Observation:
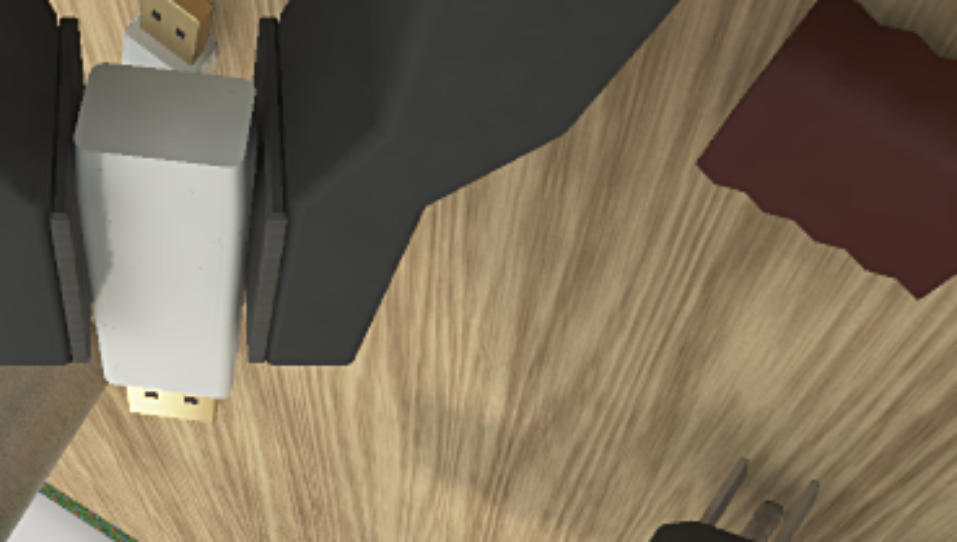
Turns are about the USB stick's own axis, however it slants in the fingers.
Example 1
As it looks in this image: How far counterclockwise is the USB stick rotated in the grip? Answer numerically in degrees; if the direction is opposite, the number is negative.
-9
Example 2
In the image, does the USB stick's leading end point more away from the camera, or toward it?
away
